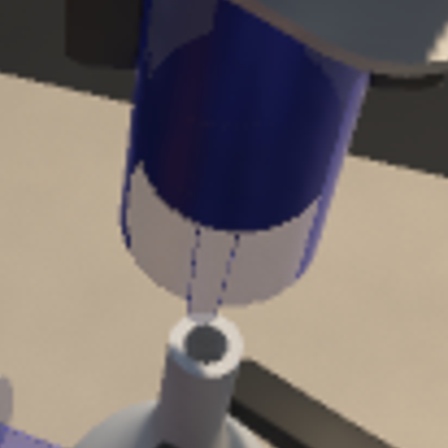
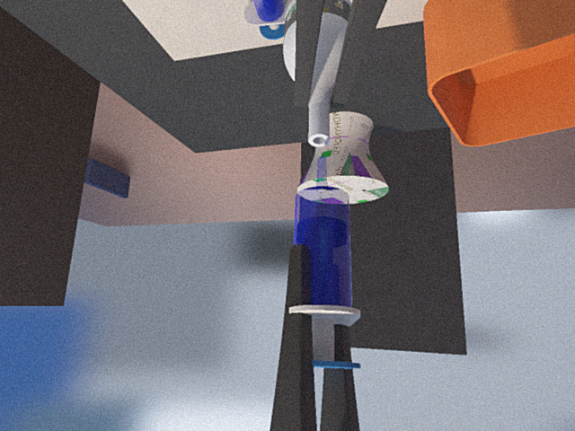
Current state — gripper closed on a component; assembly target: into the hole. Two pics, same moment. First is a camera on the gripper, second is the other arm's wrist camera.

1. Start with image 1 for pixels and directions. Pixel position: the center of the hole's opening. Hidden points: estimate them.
[205, 344]

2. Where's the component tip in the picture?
[201, 312]

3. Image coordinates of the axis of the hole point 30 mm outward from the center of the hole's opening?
[237, 197]

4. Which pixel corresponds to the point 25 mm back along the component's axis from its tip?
[228, 183]

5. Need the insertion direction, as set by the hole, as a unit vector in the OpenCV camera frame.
[-0.05, 0.35, 0.93]

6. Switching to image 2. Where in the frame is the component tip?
[322, 158]

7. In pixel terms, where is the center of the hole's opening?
[319, 140]

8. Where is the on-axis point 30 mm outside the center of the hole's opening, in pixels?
[318, 204]

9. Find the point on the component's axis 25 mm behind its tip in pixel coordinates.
[321, 213]

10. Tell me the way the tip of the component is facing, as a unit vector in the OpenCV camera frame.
[0.04, -0.92, 0.39]

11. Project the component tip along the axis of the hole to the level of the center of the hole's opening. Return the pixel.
[322, 141]

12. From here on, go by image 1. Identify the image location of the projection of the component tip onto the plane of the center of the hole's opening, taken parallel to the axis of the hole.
[194, 348]
